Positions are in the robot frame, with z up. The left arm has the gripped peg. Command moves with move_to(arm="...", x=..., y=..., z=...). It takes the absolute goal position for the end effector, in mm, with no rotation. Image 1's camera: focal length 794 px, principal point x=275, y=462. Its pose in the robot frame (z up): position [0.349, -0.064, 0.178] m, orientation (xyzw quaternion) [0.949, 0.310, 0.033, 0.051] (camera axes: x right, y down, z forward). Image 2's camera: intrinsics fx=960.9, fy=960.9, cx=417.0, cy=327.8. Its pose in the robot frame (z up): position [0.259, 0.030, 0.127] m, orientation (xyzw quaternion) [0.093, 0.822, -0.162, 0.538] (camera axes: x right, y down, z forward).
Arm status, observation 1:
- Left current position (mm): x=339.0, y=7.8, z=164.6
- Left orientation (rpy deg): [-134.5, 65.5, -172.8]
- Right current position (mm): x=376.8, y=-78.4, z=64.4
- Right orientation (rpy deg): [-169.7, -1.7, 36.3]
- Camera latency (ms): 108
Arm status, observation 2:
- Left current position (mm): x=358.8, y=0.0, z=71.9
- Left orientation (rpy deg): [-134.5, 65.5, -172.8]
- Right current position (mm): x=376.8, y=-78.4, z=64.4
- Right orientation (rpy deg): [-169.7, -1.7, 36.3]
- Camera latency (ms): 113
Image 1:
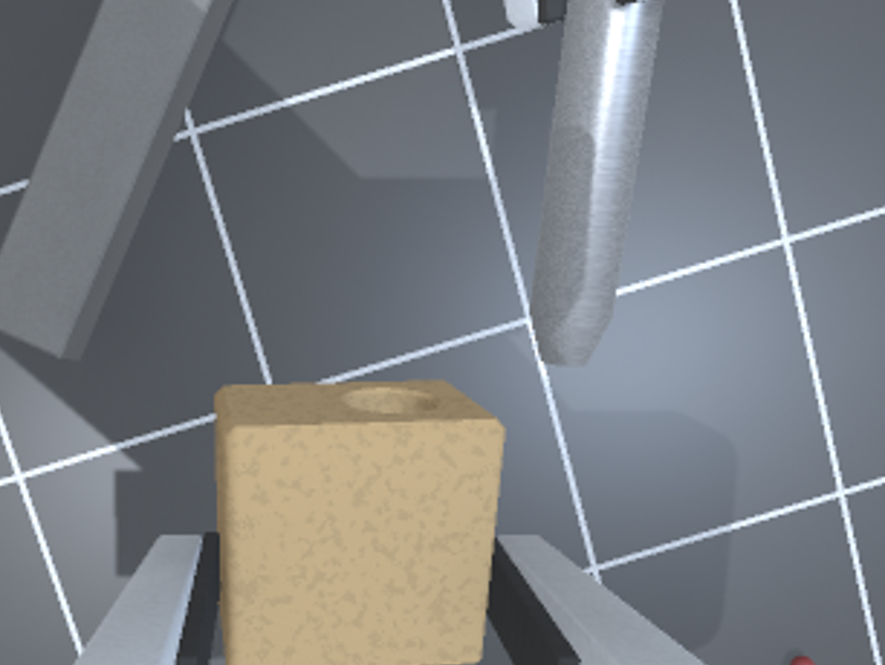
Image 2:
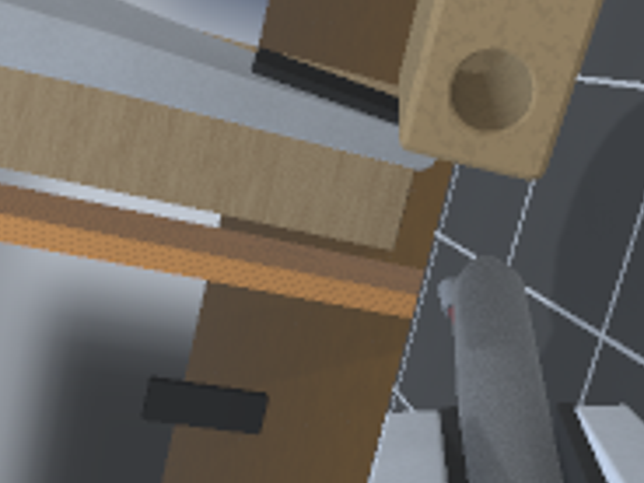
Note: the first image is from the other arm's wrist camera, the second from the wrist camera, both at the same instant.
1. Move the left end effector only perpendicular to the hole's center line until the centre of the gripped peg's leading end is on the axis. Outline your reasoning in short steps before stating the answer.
Now at x=358.8, y=0.0, z=71.9
Move by x=-20.6, y=-17.8, z=9.3
x: 358.8 - 20.6 = 338.2
y: 0.0 - 17.8 = -17.8
z: 71.9 + 9.3 = 81.2
=> move_to(arm="left", x=338.2, y=-17.8, z=81.2)
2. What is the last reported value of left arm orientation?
[-134.5, 65.5, -172.8]
